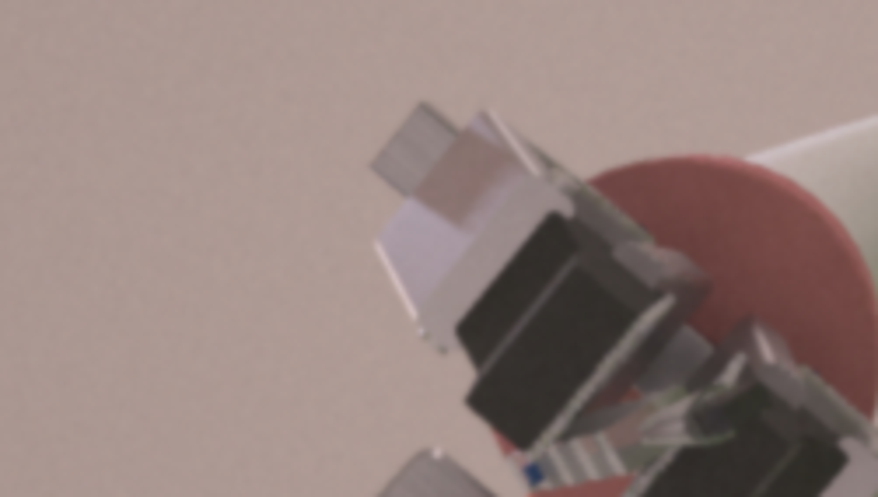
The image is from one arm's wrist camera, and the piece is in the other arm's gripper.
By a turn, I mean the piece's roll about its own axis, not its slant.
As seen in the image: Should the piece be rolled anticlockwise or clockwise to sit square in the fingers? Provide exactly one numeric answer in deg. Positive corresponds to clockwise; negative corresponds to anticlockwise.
-18.2
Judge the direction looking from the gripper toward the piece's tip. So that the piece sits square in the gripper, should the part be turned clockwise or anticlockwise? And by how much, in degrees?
Clockwise, 18.2 degrees
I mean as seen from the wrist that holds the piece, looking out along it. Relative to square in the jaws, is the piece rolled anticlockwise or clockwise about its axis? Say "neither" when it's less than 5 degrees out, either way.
Anticlockwise
